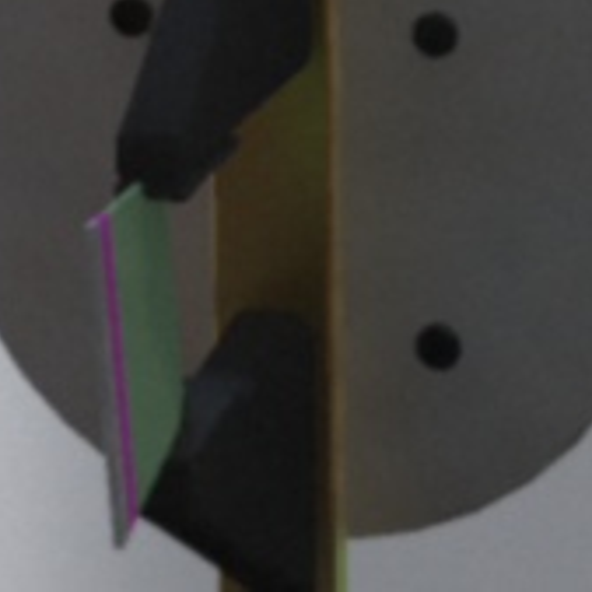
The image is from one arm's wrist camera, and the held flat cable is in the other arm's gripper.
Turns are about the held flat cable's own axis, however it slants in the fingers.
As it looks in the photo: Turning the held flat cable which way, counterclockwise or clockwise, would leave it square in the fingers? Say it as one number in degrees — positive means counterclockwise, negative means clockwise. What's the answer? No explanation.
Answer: -6

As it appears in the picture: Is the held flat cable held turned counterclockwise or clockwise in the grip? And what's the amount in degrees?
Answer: Counterclockwise, 6 deg

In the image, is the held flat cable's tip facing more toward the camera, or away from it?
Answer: Toward

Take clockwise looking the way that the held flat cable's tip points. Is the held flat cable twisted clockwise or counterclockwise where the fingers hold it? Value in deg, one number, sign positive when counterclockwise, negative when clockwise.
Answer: -6
